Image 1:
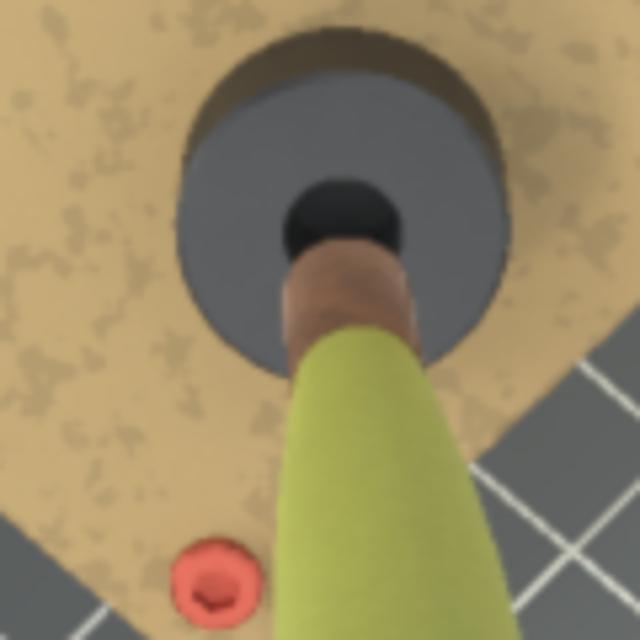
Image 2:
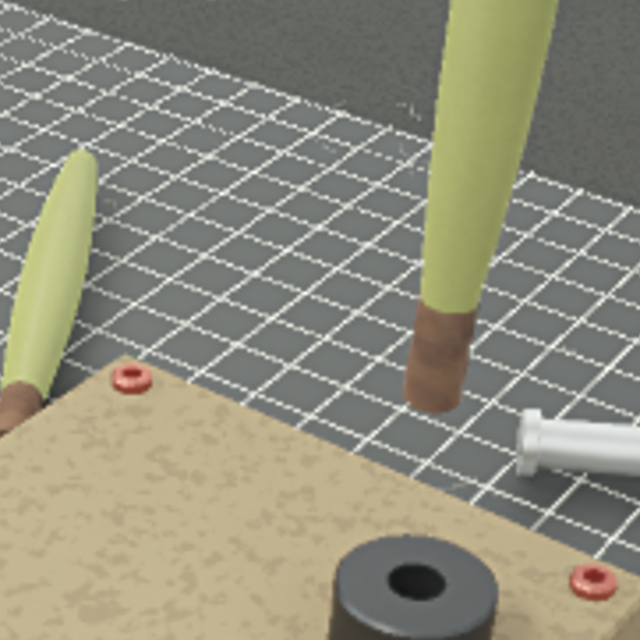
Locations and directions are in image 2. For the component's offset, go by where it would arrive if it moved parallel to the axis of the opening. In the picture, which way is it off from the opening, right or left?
left
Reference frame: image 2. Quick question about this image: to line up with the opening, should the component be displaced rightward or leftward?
It should be displaced rightward.
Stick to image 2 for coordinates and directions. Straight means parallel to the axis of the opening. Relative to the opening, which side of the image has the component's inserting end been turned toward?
Left
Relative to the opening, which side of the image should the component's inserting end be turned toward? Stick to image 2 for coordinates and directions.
Right
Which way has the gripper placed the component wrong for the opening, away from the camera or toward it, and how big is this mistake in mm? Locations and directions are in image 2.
Away from the camera, 4 mm.
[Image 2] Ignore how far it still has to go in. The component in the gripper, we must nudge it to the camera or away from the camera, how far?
To the camera, 4 mm.
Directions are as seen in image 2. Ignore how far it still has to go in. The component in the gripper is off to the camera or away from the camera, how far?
Away from the camera, 4 mm.
